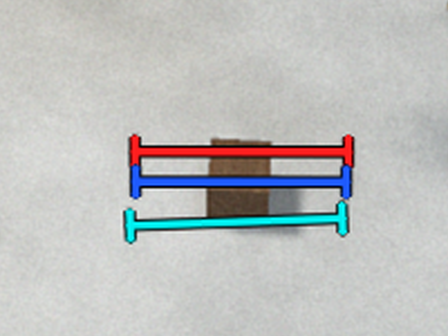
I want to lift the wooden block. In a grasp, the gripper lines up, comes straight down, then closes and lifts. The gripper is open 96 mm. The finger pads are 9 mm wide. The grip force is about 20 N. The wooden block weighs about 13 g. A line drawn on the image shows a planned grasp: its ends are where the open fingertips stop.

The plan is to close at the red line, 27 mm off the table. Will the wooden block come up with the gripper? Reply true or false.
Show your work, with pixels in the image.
Open fingertips: (134, 151) and (348, 152)
Way in: clear.
Between the pads: nothing. They close 3 mm short of it.
Answer: false
